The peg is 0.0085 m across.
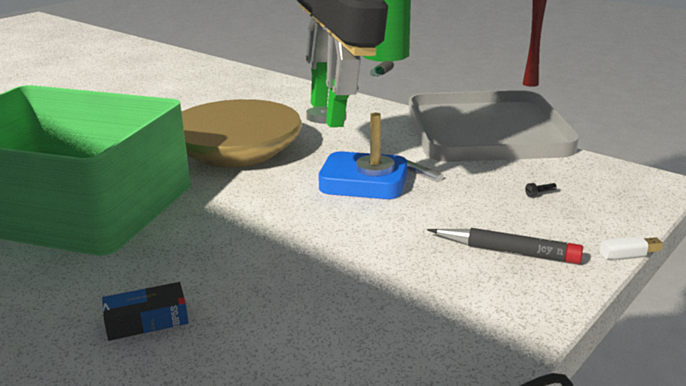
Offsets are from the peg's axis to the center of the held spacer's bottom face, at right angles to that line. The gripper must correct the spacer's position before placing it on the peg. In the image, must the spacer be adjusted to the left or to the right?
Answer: To the right
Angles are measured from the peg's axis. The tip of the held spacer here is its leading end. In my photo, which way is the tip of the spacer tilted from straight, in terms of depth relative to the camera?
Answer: Toward the camera
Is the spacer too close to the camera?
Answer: Yes.
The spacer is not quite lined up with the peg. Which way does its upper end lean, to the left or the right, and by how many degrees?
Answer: To the right, 3°
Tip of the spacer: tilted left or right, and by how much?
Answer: Left by 3°
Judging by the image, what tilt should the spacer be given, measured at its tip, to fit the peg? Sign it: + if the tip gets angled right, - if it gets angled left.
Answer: 3°
